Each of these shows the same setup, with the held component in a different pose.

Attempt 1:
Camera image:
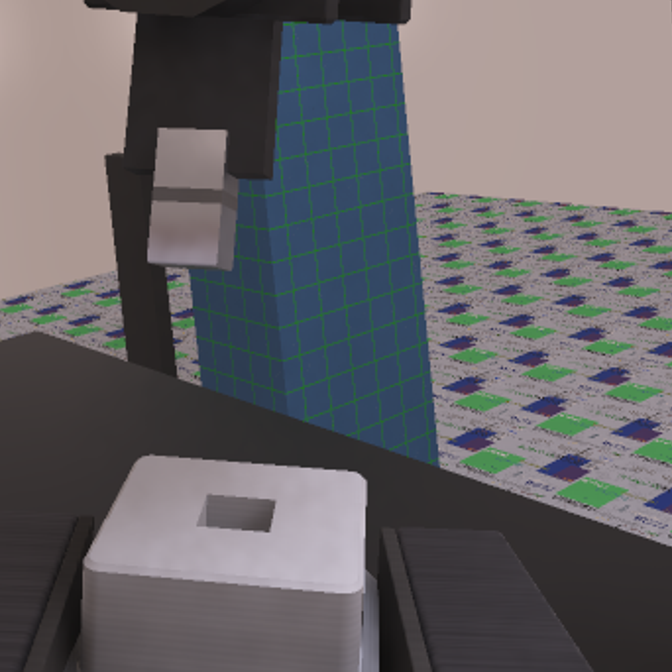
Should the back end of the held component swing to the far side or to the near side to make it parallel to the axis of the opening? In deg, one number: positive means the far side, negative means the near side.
-17

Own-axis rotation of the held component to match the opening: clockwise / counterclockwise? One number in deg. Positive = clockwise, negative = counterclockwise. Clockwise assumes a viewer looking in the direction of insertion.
-6
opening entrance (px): (237, 512)
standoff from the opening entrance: 18.8 mm

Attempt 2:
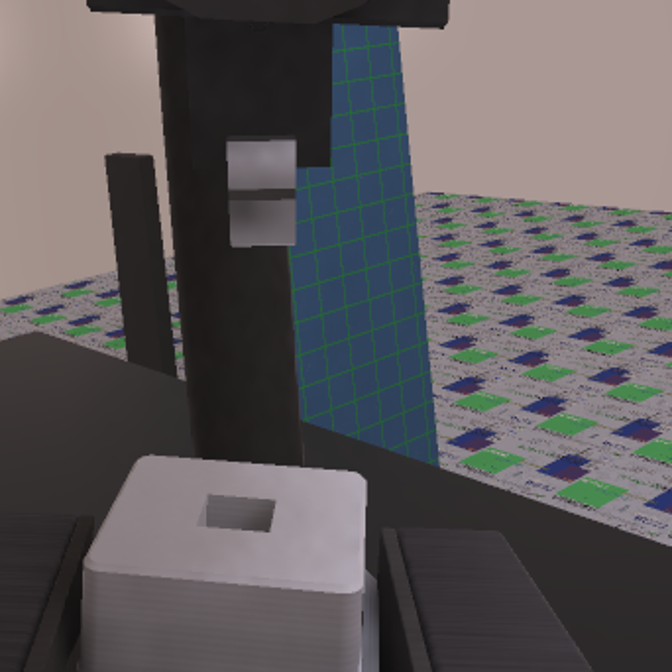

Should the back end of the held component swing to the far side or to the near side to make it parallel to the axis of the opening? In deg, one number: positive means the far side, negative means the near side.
24

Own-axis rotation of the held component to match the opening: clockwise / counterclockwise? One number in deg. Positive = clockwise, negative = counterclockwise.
6
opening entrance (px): (237, 512)
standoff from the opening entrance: 20.1 mm

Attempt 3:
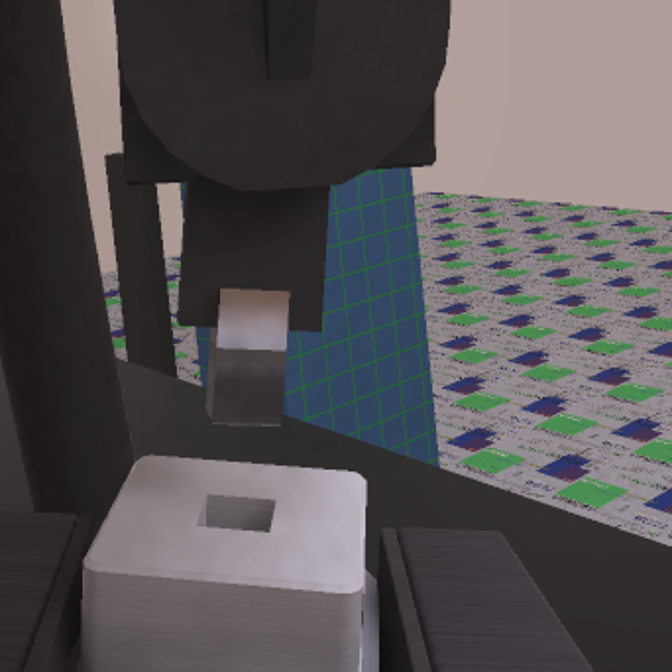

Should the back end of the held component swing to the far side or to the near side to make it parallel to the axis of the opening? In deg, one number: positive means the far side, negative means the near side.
-10

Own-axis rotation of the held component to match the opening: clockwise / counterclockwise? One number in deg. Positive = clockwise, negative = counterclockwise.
13
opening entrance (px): (237, 512)
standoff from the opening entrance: 6.9 mm

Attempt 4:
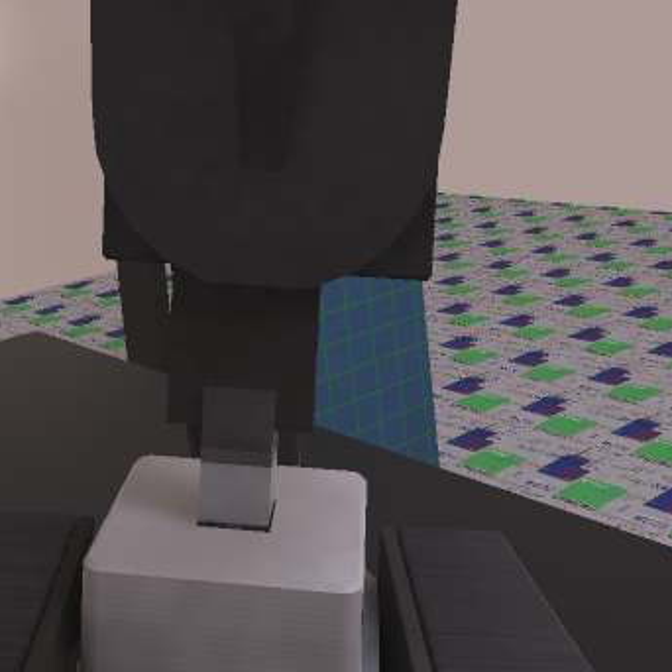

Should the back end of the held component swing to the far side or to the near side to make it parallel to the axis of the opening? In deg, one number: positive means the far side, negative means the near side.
0

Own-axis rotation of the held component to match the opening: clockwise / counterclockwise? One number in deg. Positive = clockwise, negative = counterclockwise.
0
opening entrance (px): (237, 512)
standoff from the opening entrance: 0.3 mm
